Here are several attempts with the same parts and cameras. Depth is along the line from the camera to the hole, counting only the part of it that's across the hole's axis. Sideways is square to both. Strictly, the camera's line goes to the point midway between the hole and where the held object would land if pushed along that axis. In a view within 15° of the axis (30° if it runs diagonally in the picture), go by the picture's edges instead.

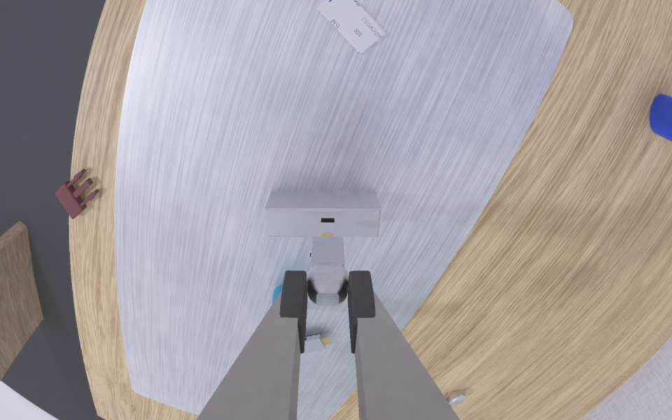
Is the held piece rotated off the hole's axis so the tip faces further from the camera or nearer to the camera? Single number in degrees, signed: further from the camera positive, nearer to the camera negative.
0
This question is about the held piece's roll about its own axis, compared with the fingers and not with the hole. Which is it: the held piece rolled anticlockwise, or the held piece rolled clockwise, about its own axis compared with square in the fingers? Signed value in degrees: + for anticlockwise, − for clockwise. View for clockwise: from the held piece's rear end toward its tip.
0
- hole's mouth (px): [327, 220]

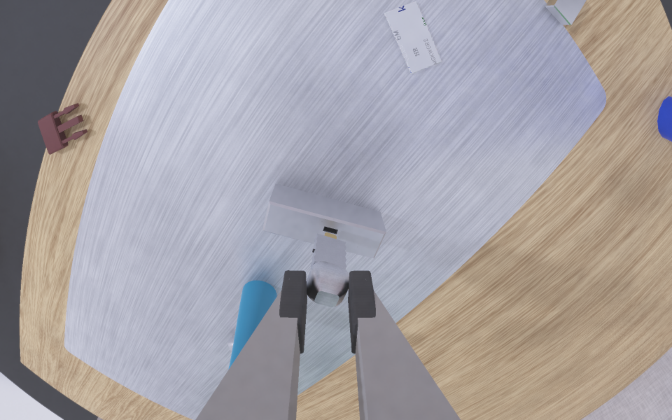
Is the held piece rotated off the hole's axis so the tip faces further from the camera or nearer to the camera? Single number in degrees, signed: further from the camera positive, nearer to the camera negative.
1
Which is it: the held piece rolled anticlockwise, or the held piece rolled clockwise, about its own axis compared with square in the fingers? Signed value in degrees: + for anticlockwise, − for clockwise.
-18
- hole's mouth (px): [330, 230]

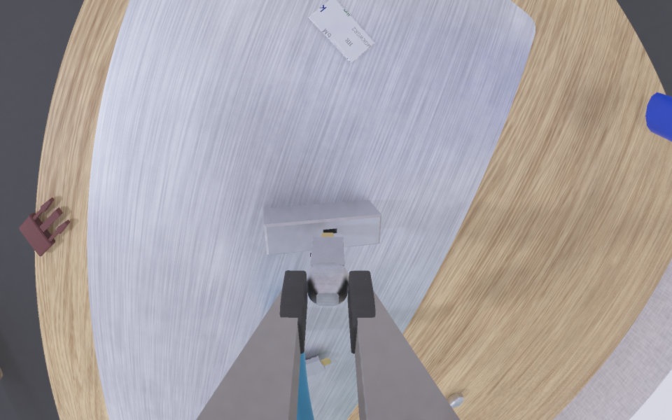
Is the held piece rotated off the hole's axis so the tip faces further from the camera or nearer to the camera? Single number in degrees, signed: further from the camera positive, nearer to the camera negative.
-1
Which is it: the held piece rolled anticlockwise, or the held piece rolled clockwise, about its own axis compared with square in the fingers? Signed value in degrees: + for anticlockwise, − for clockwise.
0
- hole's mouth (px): [330, 231]

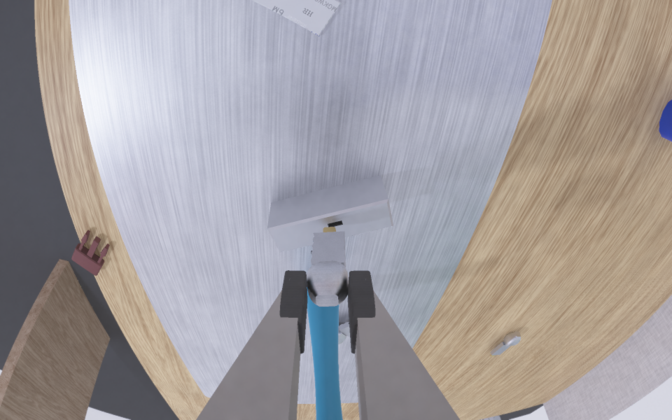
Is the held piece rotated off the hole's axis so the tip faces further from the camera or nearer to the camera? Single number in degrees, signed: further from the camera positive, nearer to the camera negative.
5
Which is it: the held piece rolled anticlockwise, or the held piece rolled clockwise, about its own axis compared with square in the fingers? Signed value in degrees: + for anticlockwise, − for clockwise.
5
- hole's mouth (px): [335, 224]
